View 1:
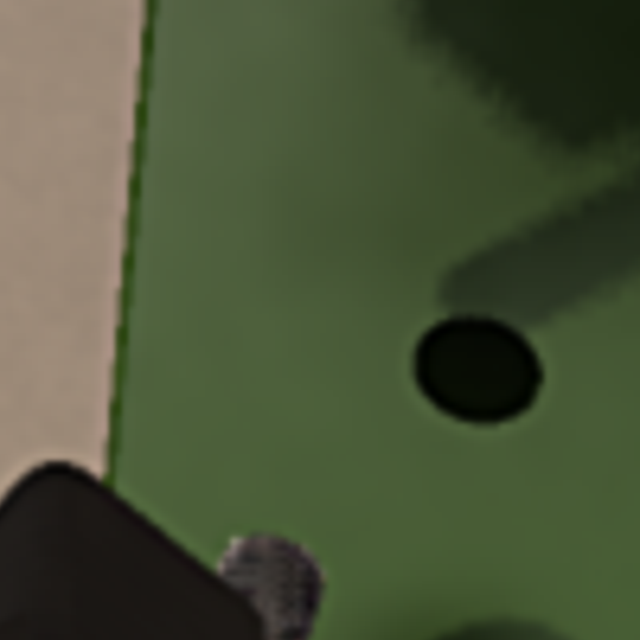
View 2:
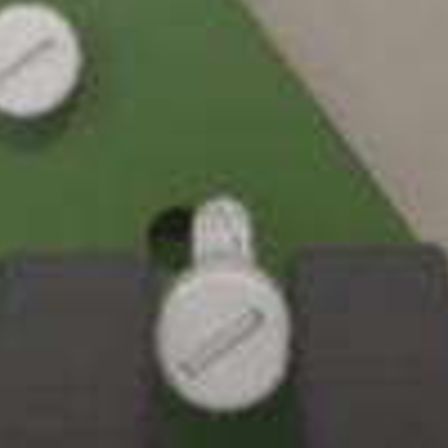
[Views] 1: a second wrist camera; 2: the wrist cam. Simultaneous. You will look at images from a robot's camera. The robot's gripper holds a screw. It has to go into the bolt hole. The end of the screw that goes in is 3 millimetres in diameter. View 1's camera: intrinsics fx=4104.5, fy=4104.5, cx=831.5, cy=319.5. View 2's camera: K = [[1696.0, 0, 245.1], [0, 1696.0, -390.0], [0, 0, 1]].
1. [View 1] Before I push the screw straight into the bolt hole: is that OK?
No. Shift the screw 3.6 mm right and 1.7 mm to the near side. Then guide it straight in.
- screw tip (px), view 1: (272, 575)
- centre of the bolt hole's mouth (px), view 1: (477, 370)
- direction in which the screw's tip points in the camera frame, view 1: [0.10, -0.55, 0.83]
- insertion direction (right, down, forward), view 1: [0.10, -0.55, 0.83]
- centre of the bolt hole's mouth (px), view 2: (179, 240)
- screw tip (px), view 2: (222, 227)
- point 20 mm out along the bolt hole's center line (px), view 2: (170, 367)
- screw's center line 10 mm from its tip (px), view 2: (223, 289)
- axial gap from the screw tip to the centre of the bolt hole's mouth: 9.4 mm
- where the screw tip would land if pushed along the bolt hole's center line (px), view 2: (221, 181)
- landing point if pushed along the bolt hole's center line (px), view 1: (341, 378)
